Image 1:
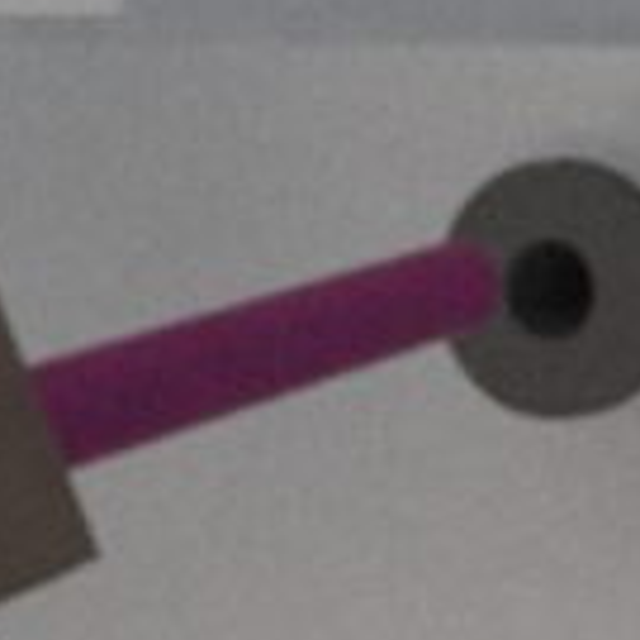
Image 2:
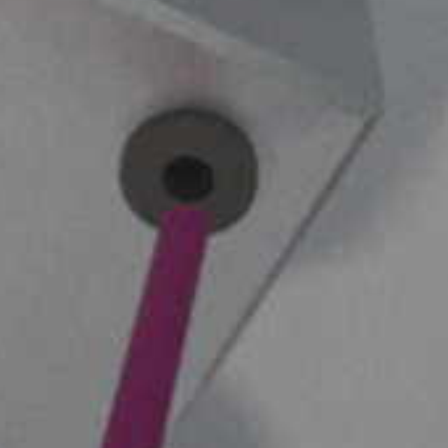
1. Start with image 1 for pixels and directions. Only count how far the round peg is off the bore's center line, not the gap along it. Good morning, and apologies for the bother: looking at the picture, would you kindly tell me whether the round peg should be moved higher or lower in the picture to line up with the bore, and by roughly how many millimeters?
Lower, by 0.7 mm
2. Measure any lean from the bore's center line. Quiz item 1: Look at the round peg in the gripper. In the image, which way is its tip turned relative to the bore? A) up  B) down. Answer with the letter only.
A
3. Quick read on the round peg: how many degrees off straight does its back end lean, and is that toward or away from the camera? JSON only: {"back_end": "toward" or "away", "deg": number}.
{"back_end": "away", "deg": 5}
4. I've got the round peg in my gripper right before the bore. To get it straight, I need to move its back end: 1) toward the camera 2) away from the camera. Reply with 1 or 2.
1
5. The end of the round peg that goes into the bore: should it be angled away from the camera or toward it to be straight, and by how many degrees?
Away from the camera, 5°
